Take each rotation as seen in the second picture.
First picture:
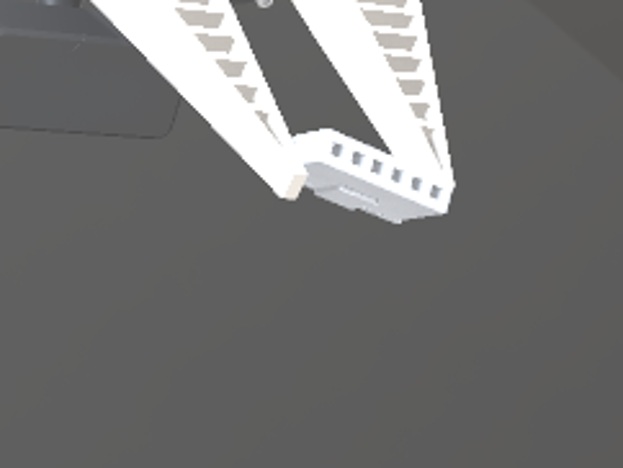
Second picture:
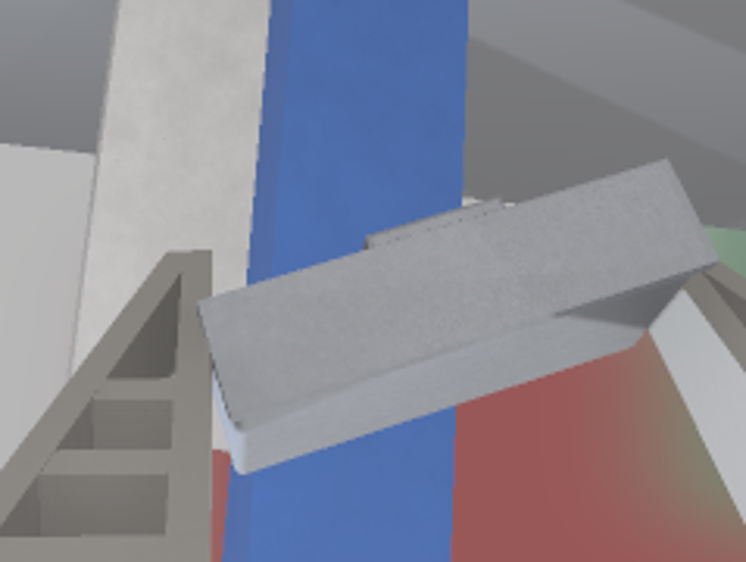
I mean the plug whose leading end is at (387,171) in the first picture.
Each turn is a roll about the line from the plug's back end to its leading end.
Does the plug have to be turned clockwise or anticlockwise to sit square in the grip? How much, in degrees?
16.5° clockwise
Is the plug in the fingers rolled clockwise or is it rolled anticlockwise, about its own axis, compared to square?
anticlockwise
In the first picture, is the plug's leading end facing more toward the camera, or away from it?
toward
